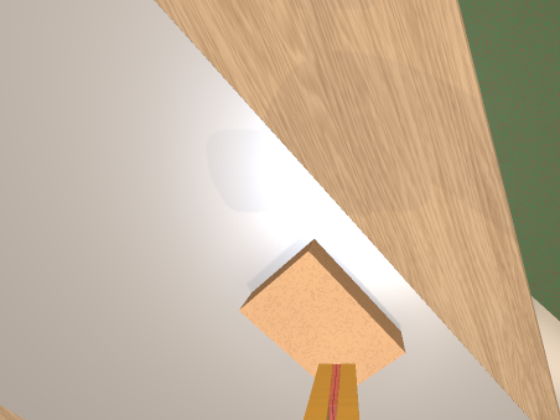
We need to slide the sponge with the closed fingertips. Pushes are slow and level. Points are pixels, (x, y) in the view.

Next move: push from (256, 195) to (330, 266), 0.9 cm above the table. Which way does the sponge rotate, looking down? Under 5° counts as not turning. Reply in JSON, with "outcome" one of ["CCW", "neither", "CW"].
{"outcome": "CW"}
